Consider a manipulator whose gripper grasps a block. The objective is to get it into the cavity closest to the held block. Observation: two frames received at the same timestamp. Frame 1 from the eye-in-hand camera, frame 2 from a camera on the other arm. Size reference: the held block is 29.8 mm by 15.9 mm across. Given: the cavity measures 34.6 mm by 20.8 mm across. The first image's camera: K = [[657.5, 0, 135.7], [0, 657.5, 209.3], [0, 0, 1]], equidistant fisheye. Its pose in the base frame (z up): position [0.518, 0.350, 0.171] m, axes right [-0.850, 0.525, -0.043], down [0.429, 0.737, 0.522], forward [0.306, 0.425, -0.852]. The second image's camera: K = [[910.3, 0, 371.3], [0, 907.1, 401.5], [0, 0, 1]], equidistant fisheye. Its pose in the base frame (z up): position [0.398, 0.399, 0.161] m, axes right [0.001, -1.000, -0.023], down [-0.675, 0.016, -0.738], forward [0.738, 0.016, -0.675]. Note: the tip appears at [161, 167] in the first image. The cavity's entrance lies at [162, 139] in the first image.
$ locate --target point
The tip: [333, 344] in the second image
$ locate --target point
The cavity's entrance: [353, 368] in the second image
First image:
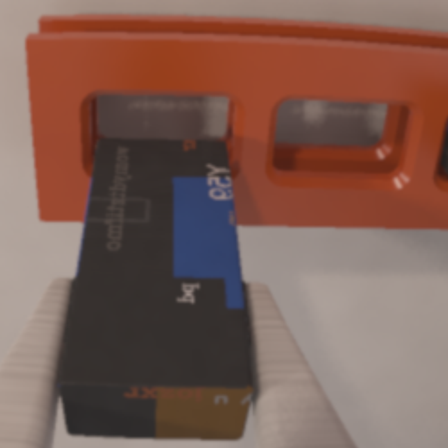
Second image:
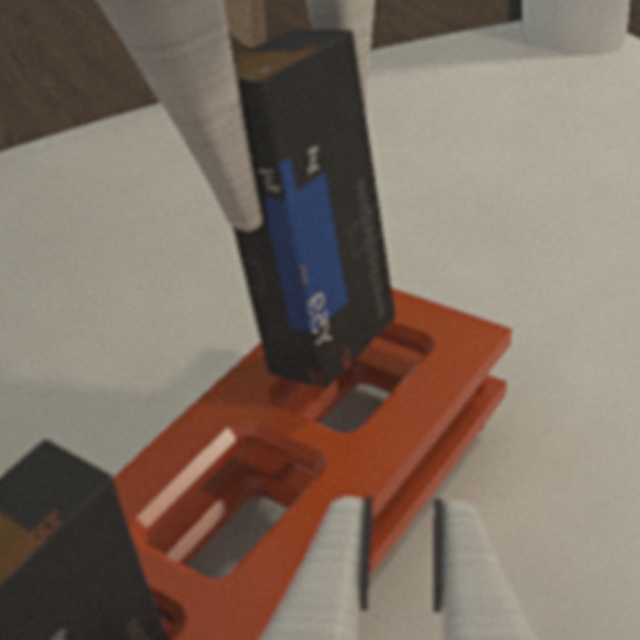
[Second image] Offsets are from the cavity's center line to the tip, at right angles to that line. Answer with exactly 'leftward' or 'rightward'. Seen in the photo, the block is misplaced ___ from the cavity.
leftward
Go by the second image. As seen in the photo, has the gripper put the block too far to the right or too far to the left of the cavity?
It has put it too far to the left.
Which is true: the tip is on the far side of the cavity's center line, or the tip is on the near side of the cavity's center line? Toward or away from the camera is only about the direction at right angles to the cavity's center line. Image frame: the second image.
far side
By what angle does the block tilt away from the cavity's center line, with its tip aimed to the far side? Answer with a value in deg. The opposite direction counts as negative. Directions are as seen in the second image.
-4
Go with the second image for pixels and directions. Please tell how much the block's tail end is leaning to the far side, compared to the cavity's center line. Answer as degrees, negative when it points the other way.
4
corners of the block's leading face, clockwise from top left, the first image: [96, 137], [227, 140], [222, 195], [99, 192]
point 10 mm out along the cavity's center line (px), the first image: [161, 158]
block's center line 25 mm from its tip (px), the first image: [160, 238]
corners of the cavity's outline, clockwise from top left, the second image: [270, 397], [356, 313], [431, 340], [350, 430]
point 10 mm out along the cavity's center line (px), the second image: [351, 332]
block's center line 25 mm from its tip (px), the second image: [314, 246]
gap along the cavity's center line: 4.8 mm
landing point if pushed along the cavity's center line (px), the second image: [334, 360]
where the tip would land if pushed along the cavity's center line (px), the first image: [161, 157]
